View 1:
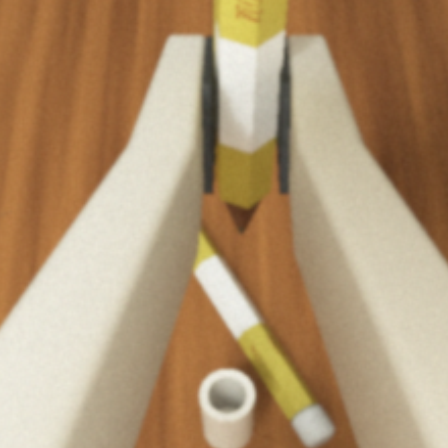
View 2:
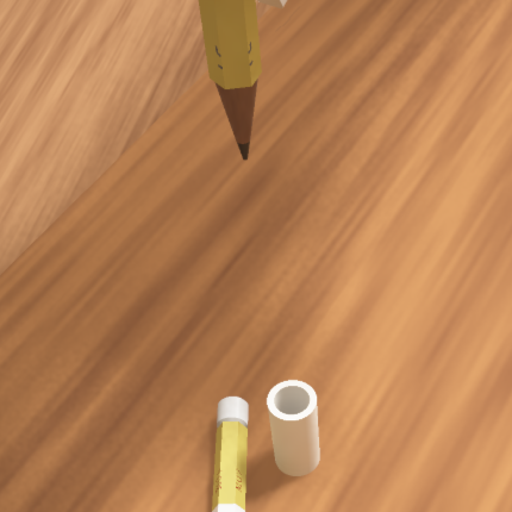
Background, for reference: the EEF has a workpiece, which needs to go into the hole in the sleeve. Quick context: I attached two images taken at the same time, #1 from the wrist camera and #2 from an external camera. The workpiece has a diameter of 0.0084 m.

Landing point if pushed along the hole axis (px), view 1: (240, 384)

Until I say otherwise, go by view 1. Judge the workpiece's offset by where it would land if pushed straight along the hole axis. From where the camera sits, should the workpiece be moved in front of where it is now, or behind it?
in front
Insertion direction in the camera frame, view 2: [0.01, 0.56, 0.83]
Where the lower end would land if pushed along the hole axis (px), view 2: (275, 402)
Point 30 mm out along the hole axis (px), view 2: (283, 318)
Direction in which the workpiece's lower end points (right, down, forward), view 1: [-0.02, 0.56, 0.83]
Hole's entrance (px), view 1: (227, 395)

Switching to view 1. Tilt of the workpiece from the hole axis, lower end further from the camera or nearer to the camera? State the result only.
Further

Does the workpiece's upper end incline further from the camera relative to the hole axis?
No
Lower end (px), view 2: (245, 158)
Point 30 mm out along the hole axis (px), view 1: (225, 346)

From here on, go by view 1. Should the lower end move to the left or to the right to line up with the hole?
Left

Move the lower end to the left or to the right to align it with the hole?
Left
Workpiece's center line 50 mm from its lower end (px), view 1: (248, 34)
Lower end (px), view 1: (241, 232)
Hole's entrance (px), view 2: (291, 400)

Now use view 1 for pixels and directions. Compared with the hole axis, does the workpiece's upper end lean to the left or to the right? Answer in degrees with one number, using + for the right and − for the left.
0.8
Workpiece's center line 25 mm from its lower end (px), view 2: (229, 18)

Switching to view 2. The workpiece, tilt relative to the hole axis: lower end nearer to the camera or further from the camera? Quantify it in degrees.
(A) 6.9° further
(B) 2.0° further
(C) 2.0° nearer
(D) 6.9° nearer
C
